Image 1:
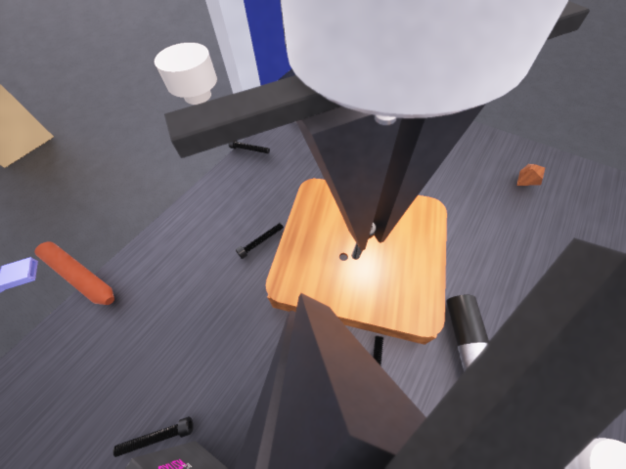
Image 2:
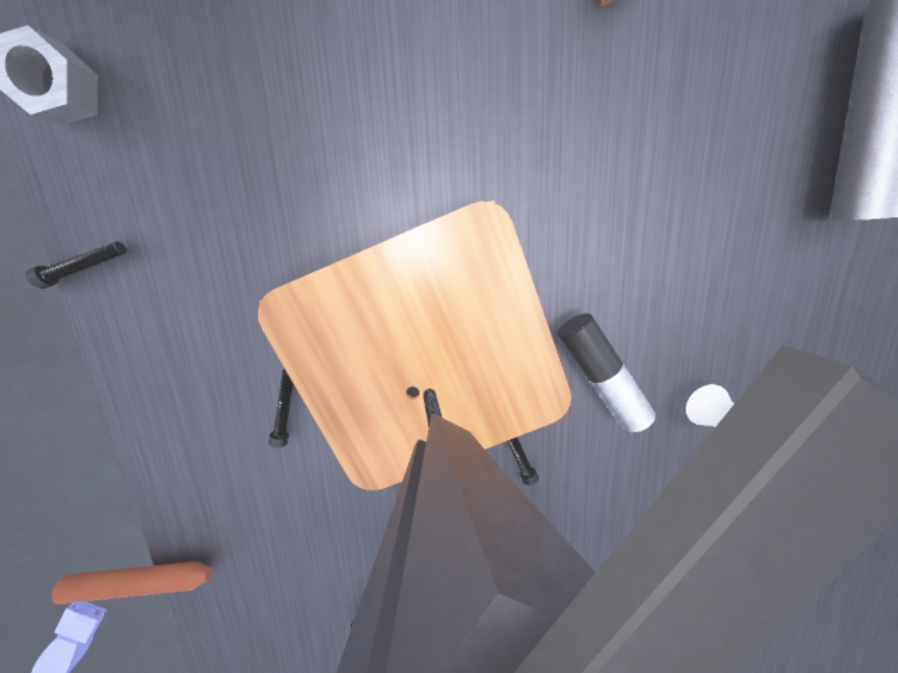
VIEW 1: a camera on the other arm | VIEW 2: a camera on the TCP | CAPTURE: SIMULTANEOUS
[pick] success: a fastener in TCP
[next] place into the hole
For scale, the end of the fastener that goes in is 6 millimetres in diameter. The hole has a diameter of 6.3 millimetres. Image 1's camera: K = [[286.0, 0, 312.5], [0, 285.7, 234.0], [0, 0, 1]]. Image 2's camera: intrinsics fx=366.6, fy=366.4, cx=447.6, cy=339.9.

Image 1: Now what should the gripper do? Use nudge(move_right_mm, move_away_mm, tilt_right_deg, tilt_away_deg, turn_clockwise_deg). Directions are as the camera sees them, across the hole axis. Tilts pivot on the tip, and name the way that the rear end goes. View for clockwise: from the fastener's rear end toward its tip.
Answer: nudge(-7.7, 1.2, -4, 5, 0)

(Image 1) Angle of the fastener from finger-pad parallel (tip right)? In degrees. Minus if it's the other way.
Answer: -1
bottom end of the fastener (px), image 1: (355, 255)
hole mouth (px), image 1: (343, 256)
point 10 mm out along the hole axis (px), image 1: (344, 250)
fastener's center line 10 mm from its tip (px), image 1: (358, 250)
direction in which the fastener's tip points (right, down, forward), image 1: [-0.02, 0.43, 0.90]
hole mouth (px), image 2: (412, 392)
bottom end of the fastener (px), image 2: (429, 394)
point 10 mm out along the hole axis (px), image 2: (411, 402)
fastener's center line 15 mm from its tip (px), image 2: (433, 411)
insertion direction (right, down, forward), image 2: [-0.05, -0.27, 0.96]
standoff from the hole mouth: 7 mm
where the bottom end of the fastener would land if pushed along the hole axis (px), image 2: (429, 388)
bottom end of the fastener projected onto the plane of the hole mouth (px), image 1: (354, 260)

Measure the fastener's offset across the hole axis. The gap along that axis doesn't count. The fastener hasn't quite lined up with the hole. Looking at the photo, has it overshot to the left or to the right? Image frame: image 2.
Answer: It has overshot to the right.

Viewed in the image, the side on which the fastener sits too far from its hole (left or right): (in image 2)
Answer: Right
